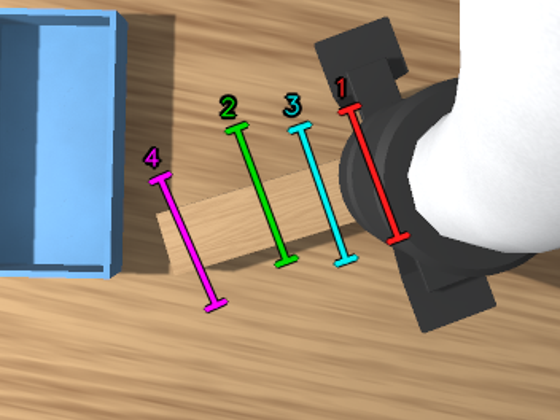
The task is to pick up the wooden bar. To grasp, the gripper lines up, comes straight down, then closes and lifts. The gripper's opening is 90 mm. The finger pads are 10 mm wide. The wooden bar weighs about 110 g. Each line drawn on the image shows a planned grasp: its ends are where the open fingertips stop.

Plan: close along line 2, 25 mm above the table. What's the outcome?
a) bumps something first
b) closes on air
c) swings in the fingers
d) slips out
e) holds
e
